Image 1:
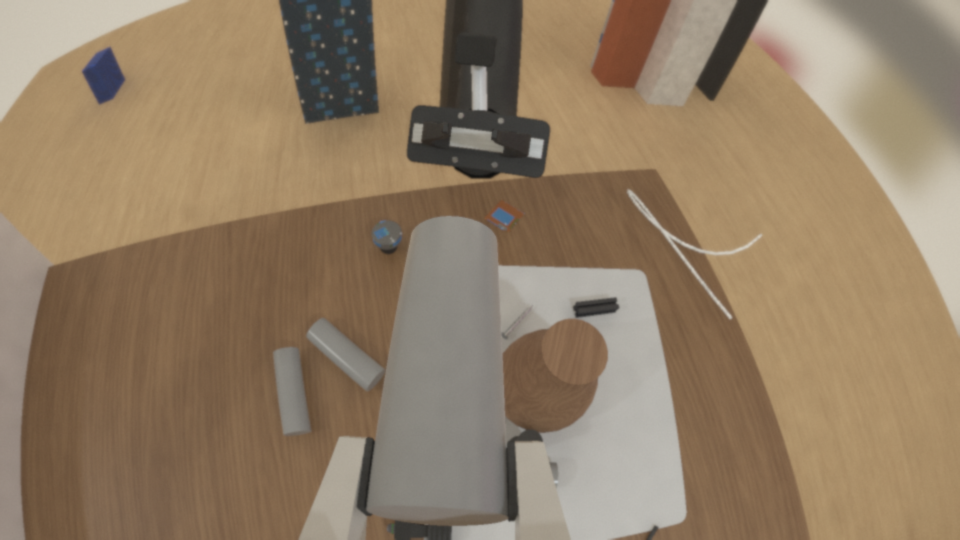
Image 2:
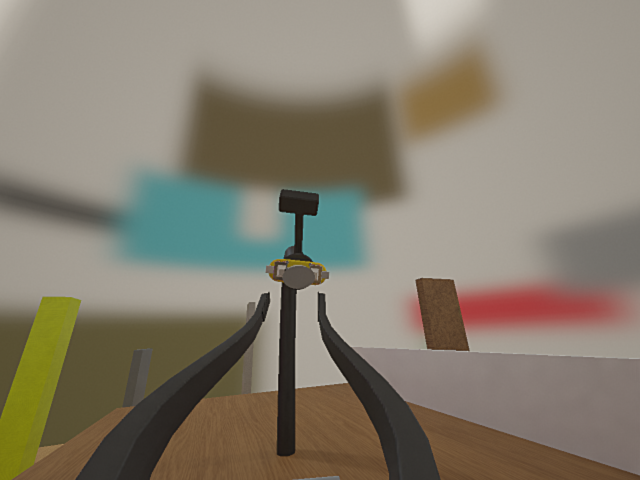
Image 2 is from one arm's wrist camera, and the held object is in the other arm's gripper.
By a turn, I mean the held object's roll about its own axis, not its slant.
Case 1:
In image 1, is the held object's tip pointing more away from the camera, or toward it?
away

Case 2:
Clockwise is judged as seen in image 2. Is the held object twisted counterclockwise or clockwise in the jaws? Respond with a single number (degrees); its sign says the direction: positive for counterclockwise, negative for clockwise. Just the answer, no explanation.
6

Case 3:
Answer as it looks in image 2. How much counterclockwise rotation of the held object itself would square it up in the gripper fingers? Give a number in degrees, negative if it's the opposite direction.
-6
